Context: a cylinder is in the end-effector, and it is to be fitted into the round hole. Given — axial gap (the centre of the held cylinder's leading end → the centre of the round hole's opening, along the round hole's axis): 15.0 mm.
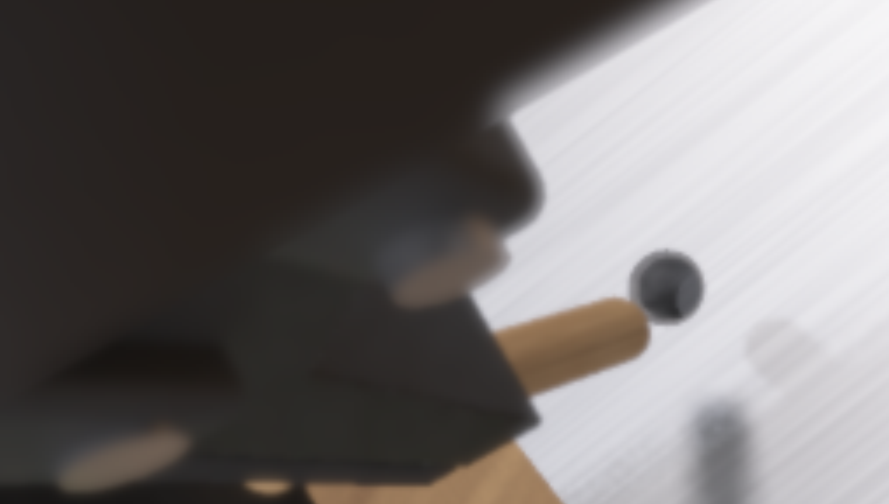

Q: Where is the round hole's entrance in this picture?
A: (666, 287)

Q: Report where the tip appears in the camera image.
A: (618, 329)

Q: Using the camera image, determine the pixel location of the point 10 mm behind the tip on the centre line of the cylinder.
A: (545, 353)

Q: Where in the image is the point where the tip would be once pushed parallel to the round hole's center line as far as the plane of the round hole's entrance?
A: (698, 347)

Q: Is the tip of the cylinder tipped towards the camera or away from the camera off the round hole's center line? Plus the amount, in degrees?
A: 1.1° towards

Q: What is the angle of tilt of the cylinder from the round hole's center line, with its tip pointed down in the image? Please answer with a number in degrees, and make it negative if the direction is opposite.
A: -16.9

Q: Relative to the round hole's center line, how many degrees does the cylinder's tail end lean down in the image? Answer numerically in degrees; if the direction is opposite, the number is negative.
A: +16.9

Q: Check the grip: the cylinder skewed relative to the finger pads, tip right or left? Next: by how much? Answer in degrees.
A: 12.5° right

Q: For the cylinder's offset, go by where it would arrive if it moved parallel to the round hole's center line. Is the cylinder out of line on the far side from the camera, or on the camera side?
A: On the camera side, 4.0 mm.

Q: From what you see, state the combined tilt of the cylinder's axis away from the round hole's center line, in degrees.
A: 16.9
